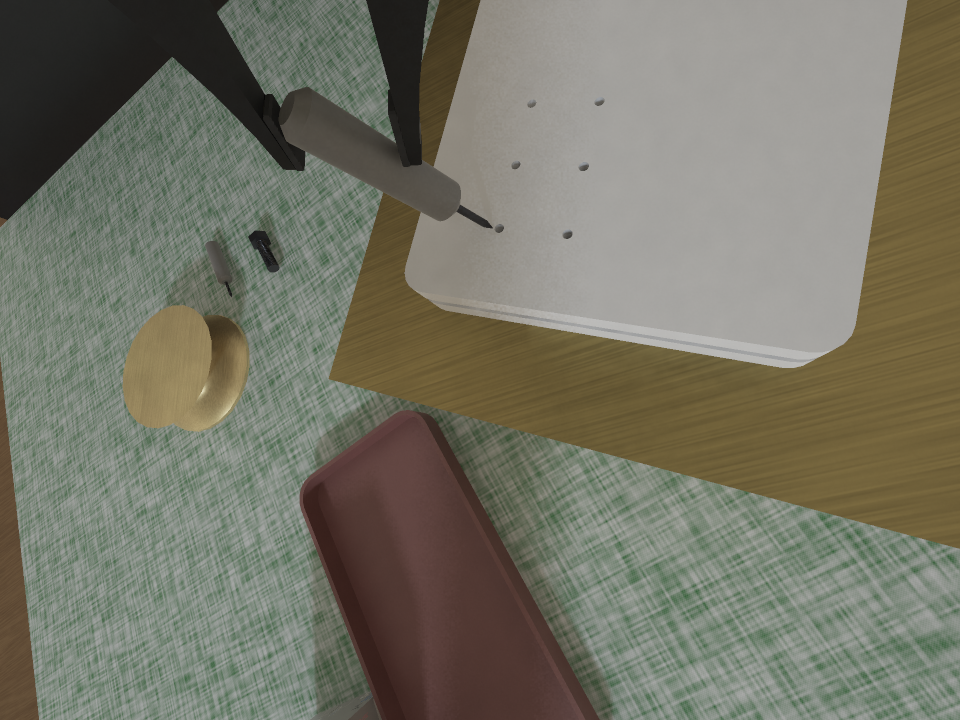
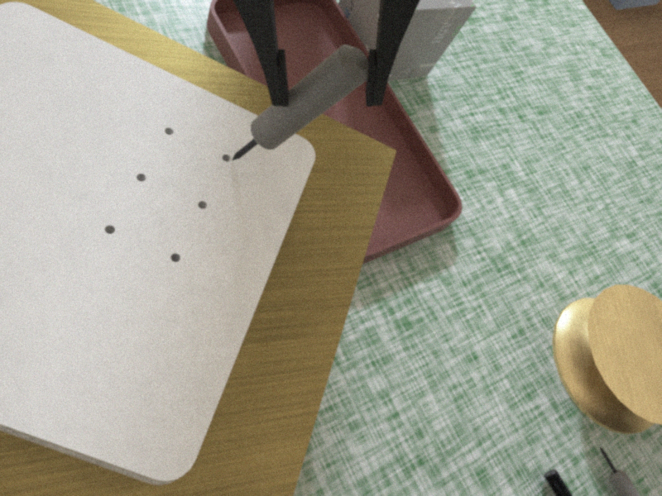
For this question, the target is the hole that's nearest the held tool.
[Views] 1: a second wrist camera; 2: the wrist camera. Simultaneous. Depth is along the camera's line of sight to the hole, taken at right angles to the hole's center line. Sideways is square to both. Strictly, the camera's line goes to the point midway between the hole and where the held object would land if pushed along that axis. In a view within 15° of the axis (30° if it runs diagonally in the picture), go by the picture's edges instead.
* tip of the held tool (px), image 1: x=492, y=228
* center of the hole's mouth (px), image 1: x=499, y=228
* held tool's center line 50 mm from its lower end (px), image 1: x=315, y=125
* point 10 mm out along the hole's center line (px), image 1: x=486, y=209
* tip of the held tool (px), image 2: x=232, y=159
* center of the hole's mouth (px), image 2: x=226, y=157
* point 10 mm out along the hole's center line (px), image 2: x=232, y=138
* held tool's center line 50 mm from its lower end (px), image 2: x=344, y=70
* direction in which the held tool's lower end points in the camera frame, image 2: [-0.66, 0.32, 0.68]
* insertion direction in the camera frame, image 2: [-0.34, 0.41, 0.84]
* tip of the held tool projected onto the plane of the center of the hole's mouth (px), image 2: x=232, y=160
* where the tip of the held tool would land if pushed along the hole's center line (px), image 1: x=492, y=228

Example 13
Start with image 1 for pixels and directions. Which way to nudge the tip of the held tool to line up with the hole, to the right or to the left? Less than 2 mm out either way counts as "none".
none

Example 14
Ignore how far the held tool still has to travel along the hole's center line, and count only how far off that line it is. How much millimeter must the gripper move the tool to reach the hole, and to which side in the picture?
1.4 mm to the right

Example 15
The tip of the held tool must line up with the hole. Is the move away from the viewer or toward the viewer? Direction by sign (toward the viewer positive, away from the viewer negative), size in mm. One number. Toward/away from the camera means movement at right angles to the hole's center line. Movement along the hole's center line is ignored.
1.2

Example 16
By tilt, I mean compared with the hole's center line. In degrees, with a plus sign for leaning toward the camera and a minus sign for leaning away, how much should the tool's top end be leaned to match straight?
+11°

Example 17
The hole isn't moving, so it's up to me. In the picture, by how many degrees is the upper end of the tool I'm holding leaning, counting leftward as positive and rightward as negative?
18°
